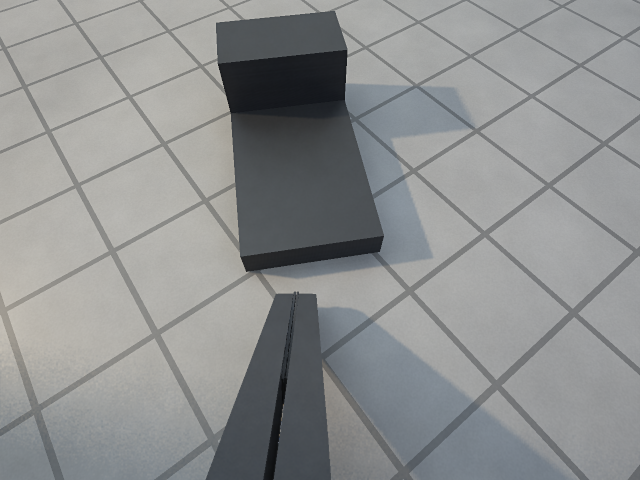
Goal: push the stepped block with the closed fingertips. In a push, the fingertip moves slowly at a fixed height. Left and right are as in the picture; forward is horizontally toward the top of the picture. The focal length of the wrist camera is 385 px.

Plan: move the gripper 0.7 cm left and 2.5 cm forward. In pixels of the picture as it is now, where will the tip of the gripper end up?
(281, 241)

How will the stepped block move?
It slides along with almost no turn.
